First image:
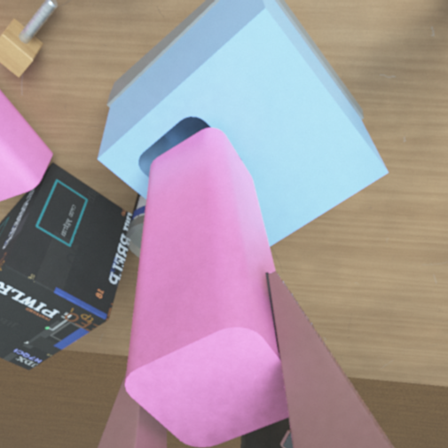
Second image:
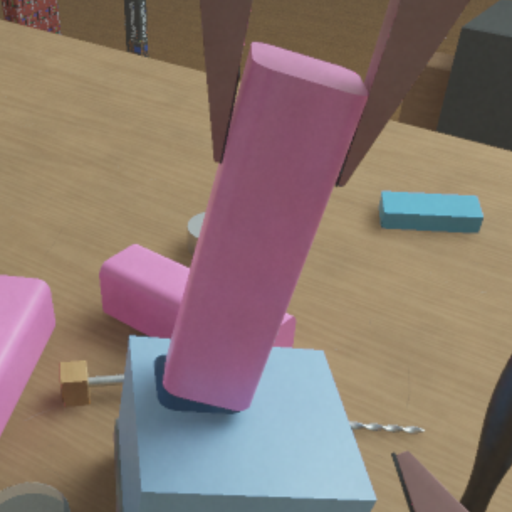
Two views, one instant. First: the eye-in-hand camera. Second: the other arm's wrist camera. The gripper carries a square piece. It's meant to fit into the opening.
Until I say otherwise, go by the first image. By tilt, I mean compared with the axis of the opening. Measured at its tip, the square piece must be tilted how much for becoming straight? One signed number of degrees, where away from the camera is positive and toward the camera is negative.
-7°

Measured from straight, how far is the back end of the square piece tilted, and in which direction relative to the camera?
7°, toward the camera

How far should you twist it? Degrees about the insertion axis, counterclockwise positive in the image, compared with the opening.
+10

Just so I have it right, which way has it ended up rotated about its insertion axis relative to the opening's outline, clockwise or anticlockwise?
Clockwise

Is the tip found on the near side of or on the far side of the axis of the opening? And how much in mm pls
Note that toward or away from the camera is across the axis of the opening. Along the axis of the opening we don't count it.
Far side, 2.1 mm

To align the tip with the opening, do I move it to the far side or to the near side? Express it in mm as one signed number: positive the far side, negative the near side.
-2.1

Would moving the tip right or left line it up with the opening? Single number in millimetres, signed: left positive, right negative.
4.5

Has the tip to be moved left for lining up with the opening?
Yes
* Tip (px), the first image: [202, 177]
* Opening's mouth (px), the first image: [190, 164]
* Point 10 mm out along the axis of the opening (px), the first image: [190, 178]
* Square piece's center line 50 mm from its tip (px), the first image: [207, 250]
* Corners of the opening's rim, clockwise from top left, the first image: [131, 162], [193, 109], [249, 166], [188, 211]
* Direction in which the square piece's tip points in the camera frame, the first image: [-0.02, -0.60, 0.80]
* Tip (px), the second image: [207, 378]
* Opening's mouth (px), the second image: [198, 383]
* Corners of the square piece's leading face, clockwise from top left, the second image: [168, 345], [249, 365], [251, 414], [161, 392]
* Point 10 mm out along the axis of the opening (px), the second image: [203, 362]
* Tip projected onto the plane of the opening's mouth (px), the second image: [204, 391]
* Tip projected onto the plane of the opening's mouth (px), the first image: [201, 168]
